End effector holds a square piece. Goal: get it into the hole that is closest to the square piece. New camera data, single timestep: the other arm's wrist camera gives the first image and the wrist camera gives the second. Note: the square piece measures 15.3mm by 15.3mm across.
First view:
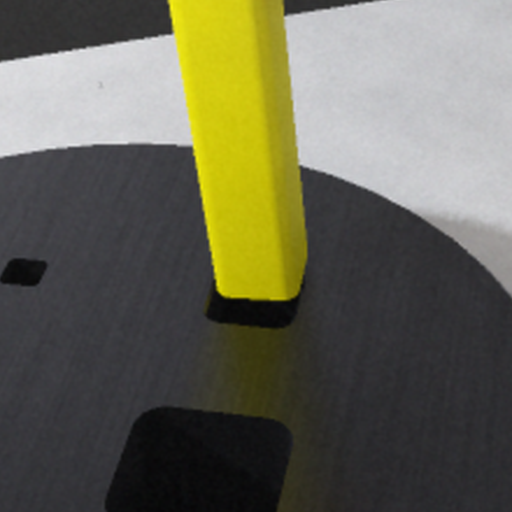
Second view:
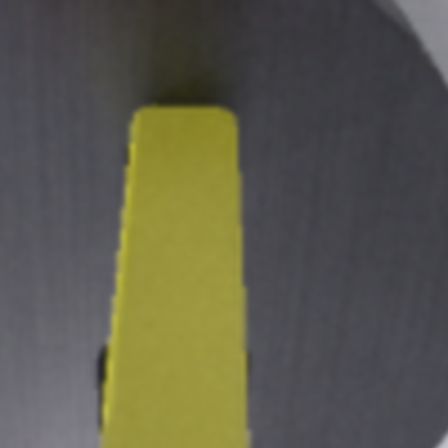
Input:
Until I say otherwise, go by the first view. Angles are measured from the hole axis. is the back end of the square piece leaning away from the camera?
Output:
no
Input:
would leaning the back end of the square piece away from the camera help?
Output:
yes
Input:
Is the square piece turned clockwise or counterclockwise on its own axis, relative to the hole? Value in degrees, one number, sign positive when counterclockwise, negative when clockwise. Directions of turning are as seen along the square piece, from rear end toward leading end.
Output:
0
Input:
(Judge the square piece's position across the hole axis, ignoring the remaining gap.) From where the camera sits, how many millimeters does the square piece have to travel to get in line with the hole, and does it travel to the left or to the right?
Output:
1.7 mm, to the left
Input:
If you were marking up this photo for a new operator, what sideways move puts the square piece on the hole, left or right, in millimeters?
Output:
Left, 1.7 mm
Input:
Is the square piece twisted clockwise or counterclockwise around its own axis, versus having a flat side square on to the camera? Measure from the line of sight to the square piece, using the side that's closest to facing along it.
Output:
clockwise
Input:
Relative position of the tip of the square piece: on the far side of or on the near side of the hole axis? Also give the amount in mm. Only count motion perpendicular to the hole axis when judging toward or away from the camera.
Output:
far side, 6.0 mm
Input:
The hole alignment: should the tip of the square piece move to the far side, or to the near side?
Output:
near side
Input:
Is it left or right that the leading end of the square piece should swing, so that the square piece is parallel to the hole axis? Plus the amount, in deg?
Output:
left, 4 degrees
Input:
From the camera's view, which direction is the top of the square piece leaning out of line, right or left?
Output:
Left
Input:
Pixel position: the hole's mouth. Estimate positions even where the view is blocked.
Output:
(254, 295)
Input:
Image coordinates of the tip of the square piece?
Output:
(262, 269)
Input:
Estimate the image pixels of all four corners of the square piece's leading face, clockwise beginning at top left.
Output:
(230, 240), (310, 244), (296, 301), (214, 296)
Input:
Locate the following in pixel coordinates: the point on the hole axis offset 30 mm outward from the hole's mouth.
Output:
(249, 157)
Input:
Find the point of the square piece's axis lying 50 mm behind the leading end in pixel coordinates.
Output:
(232, 38)
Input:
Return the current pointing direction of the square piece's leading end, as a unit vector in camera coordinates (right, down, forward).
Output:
[0.10, 0.68, 0.73]
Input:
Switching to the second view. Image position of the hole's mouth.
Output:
(180, 182)
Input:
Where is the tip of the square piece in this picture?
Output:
(184, 150)
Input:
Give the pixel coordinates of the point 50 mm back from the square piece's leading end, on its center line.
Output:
(175, 396)
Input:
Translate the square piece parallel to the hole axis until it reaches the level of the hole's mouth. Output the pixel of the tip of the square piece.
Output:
(183, 146)
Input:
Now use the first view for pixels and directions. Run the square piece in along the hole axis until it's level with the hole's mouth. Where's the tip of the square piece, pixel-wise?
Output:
(263, 274)
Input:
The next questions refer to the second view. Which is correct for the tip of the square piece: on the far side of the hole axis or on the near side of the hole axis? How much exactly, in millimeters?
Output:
near side, 6.2 mm
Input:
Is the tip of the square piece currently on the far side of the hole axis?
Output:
no
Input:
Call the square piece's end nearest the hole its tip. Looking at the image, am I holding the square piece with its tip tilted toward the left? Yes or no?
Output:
No
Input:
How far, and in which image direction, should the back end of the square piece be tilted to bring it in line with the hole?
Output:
4° to the right
